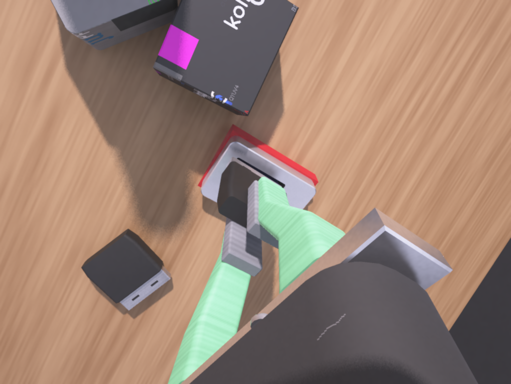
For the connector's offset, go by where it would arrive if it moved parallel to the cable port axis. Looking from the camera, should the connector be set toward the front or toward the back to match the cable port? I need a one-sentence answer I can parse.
It should be set toward the back.
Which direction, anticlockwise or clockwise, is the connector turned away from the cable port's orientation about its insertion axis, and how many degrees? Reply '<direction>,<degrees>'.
clockwise,2
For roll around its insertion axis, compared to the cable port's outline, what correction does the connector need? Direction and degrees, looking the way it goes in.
Counterclockwise 2°
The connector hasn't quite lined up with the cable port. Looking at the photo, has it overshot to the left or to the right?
It has overshot to the left.
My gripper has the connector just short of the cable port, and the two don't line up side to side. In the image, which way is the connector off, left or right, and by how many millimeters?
Left, 2.2 mm
